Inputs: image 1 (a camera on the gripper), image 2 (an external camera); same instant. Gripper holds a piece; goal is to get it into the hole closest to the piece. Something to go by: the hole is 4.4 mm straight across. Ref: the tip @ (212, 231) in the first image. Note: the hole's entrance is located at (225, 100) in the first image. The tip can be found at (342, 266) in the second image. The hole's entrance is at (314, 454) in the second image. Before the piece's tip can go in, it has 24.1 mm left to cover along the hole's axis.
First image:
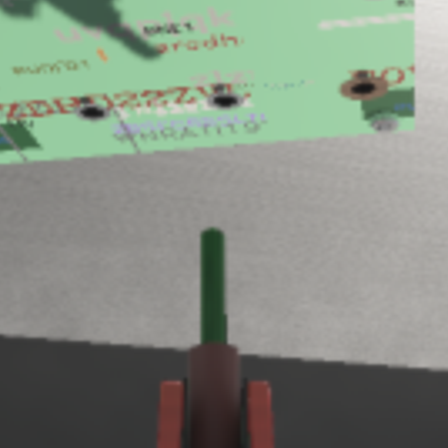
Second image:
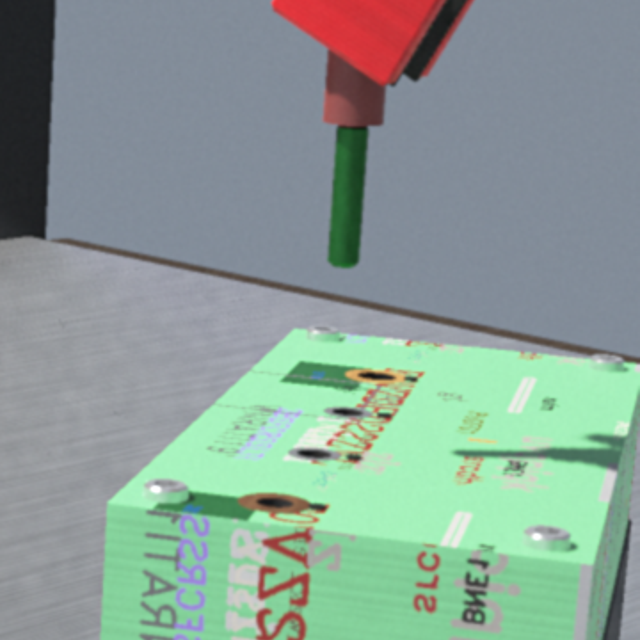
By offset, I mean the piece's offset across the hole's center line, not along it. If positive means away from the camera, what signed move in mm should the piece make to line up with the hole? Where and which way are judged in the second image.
-1.8 mm
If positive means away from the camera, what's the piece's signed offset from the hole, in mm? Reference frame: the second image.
+1.8 mm
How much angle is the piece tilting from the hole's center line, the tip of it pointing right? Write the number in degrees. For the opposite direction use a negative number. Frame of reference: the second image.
+0.1
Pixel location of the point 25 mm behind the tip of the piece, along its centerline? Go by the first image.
(214, 400)
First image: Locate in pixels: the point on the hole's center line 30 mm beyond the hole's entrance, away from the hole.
(227, 270)
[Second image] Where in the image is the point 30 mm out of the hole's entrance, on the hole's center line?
(330, 220)
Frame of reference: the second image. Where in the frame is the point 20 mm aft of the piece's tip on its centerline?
(354, 106)
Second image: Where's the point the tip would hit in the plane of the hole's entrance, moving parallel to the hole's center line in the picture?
(329, 451)
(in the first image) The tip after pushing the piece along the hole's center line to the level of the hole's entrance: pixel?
(211, 97)
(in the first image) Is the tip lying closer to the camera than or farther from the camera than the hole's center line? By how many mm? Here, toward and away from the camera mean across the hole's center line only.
closer, 1.2 mm
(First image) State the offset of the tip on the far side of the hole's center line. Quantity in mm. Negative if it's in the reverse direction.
-1.2
